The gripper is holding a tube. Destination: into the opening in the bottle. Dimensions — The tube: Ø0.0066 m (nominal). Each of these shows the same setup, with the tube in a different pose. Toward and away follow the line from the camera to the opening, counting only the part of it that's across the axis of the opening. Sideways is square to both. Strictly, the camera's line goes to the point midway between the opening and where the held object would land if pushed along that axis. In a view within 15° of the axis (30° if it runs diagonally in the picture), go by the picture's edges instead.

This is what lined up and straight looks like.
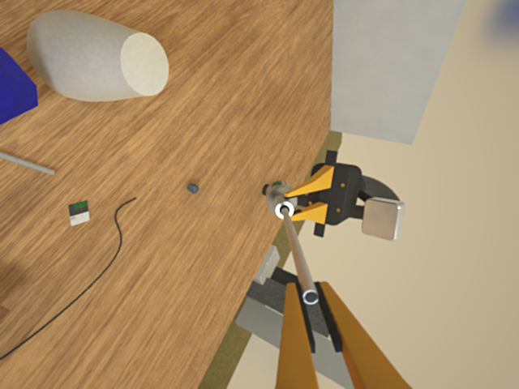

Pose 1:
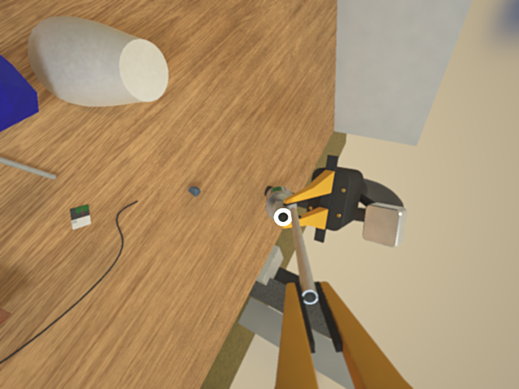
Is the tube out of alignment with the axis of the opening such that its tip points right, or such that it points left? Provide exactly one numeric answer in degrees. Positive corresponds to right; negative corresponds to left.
3
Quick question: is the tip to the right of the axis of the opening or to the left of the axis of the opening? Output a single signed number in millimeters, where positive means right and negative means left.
10.6
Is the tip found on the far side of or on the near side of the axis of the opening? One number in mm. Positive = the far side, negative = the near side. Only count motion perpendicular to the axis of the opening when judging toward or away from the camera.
-3.6

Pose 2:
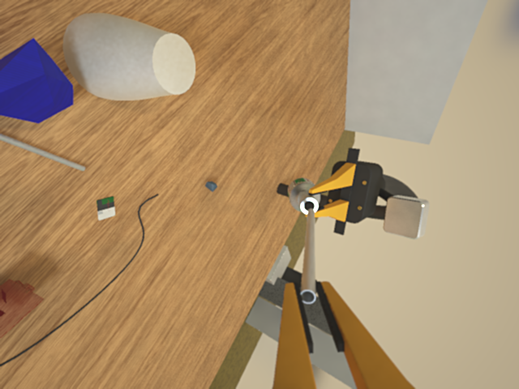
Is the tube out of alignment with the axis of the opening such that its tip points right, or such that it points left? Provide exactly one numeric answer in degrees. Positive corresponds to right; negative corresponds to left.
8
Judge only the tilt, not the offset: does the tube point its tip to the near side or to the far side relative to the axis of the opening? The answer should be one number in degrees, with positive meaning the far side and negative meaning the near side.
4
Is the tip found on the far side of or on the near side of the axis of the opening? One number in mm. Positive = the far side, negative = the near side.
2.9

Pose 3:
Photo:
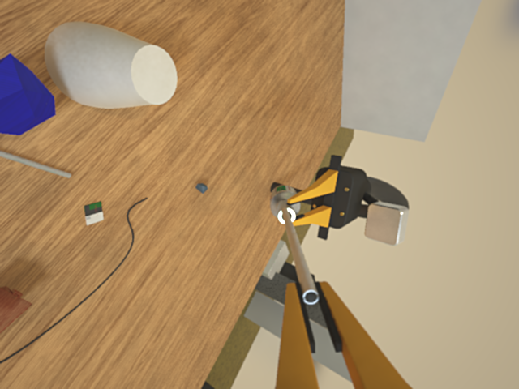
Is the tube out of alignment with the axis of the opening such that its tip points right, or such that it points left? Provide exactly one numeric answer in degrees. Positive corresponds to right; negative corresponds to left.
-2
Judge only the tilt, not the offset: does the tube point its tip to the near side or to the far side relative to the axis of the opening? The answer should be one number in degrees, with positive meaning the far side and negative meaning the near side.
1
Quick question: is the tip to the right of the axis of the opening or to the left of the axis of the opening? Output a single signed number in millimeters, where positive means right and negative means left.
-1.0
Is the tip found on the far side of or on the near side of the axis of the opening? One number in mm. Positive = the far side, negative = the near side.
-9.0

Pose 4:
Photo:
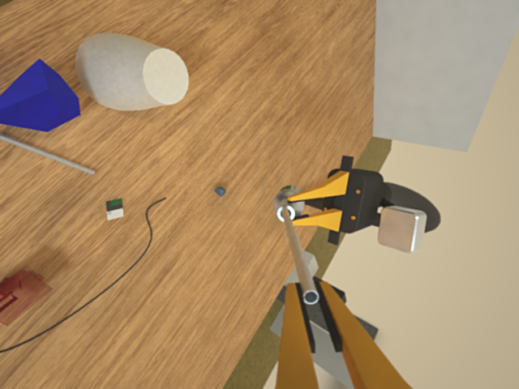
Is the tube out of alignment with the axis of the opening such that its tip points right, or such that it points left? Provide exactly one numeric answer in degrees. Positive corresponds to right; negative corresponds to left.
-10
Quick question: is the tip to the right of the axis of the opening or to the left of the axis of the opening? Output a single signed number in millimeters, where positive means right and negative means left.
-1.6
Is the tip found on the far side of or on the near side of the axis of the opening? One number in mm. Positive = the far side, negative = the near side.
-3.5

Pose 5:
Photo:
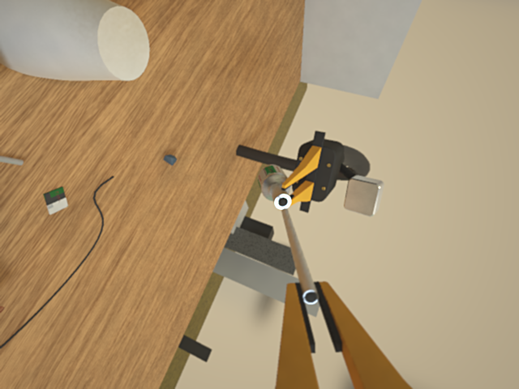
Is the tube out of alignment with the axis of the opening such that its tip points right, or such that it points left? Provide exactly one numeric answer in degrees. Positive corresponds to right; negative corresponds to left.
2
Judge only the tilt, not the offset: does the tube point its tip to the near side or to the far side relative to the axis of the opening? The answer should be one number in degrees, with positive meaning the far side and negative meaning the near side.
14
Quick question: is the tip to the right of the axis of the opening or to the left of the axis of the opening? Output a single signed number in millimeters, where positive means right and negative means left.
-2.2

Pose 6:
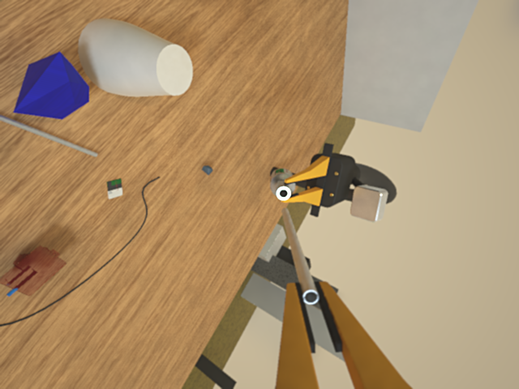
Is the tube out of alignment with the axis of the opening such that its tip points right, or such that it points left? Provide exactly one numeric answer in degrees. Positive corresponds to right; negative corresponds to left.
-3
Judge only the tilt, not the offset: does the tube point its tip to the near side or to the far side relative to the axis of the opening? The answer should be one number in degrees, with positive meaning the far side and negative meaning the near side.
4
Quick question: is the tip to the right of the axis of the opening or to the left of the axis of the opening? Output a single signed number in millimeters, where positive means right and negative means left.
-0.7
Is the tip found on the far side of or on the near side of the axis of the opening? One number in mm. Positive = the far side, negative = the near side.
-3.0

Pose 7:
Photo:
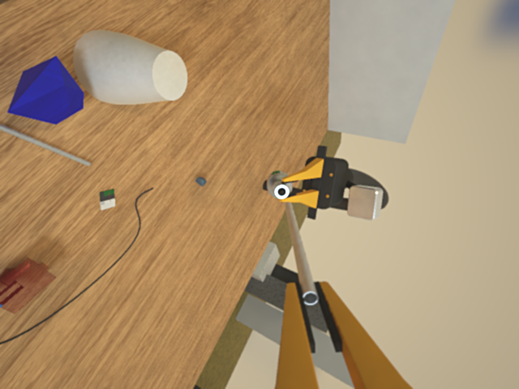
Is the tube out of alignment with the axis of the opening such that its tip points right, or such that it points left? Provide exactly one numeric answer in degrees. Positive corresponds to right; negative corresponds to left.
1
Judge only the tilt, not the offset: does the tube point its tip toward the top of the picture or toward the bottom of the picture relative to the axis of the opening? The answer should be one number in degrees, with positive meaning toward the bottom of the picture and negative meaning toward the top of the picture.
-3
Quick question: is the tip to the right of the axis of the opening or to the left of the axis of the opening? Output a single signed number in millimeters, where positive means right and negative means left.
1.1
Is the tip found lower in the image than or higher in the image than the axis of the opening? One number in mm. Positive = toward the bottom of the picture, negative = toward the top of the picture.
-1.8
